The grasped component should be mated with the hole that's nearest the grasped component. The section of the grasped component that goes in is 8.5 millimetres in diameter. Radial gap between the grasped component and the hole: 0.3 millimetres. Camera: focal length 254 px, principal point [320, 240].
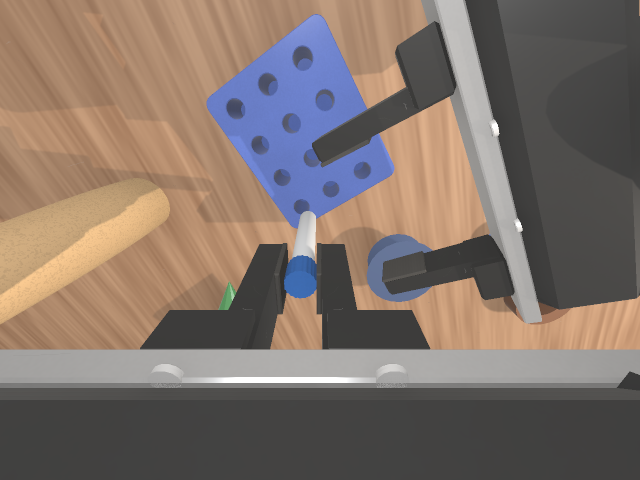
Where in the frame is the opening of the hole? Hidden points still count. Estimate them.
[301, 207]

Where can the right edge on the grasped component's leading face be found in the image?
[315, 219]

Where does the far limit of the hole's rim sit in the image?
[300, 214]

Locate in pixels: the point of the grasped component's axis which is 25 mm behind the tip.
[305, 238]

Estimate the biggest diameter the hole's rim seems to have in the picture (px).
16

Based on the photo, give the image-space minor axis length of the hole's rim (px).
15

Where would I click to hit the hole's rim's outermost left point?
[293, 205]

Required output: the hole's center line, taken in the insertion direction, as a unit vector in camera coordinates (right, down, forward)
[0.00, -0.43, 0.90]

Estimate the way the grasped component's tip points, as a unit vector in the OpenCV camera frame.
[0.00, -0.43, 0.90]

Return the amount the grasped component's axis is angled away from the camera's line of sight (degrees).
21.0

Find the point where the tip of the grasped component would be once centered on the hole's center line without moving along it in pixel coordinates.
[299, 217]

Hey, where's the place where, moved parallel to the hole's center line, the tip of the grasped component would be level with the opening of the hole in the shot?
[309, 208]

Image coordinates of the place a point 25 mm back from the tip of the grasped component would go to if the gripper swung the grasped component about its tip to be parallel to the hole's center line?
[305, 238]
